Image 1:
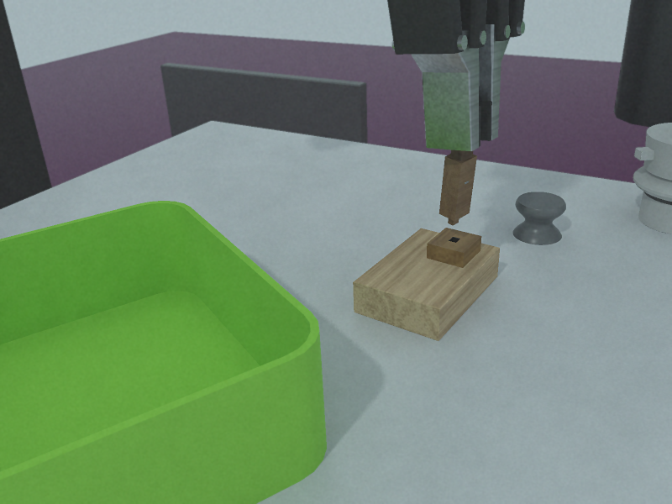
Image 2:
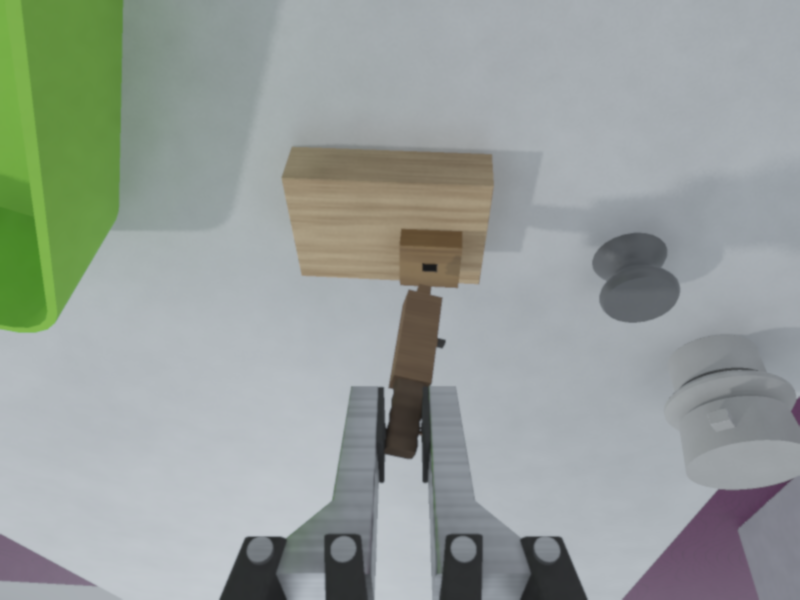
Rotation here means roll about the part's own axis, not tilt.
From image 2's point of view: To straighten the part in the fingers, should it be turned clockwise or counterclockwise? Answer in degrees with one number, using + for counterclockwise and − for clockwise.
12
